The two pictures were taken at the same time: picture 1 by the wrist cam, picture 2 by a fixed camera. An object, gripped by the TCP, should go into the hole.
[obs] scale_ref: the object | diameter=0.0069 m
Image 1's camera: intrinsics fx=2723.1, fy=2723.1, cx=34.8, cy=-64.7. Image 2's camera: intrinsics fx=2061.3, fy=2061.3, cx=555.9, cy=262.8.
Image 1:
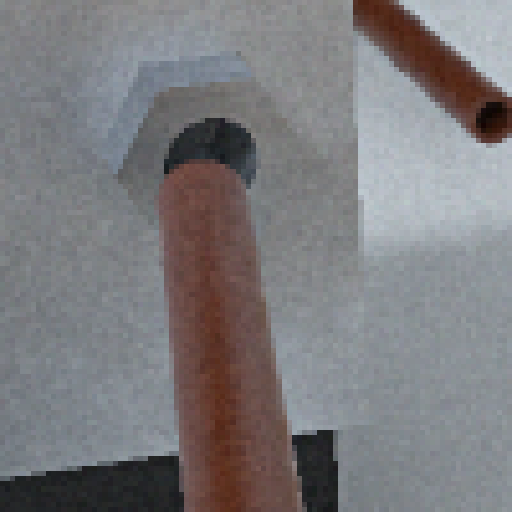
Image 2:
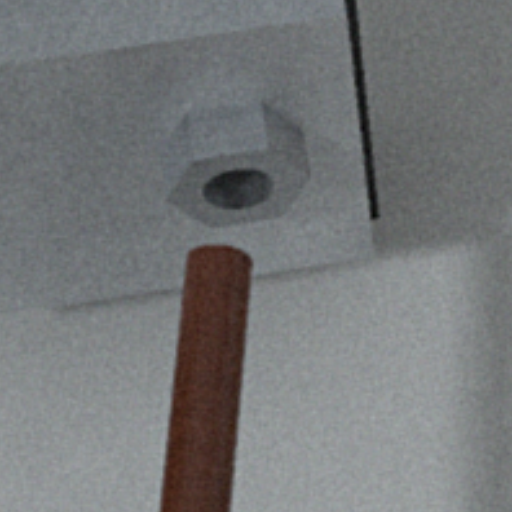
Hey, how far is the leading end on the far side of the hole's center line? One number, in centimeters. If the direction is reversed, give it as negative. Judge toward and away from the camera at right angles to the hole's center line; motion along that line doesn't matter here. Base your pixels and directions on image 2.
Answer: 0.0

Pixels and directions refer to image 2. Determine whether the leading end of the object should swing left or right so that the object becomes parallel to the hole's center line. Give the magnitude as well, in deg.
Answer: Left, 11°

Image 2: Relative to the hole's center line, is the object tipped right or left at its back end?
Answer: Left

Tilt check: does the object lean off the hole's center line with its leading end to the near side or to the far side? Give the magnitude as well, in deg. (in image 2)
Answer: Near side, 1°

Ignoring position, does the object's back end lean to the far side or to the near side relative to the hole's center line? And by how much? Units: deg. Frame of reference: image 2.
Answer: Far side, 1°

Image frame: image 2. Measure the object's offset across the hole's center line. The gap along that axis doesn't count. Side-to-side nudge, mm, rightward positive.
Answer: 3 mm
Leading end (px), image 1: (202, 203)
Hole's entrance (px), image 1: (211, 163)
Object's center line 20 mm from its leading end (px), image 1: (217, 317)
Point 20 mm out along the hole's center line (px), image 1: (281, 260)
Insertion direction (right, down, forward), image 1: [-0.19, -0.27, 0.95]
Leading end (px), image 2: (219, 261)
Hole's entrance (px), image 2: (238, 189)
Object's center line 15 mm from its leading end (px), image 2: (206, 390)
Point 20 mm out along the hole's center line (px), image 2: (261, 352)
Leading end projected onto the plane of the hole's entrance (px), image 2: (210, 191)
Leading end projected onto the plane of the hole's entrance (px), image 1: (174, 162)

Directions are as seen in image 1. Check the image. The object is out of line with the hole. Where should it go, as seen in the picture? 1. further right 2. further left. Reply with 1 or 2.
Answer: 1
